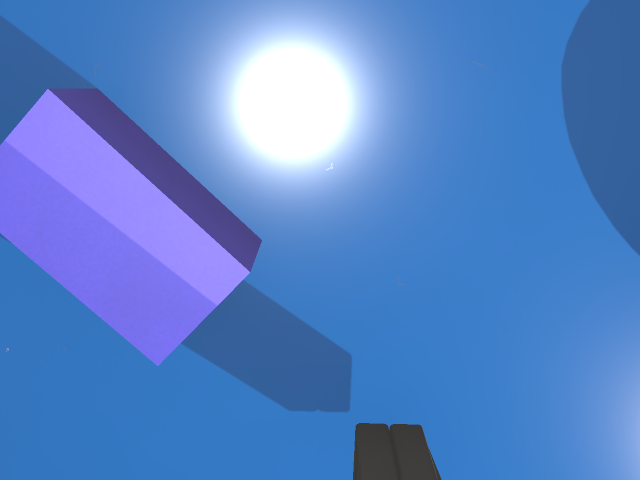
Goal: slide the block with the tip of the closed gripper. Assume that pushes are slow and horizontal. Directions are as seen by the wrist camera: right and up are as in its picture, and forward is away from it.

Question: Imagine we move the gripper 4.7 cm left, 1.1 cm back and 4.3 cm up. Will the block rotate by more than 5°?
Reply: No.

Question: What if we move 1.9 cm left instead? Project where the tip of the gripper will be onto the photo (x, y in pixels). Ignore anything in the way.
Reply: (310, 453)
